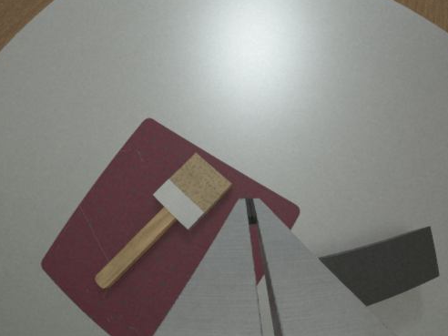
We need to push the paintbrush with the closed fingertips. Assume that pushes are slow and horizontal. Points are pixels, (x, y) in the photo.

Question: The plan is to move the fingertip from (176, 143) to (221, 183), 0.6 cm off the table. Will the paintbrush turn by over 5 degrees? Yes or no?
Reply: Yes
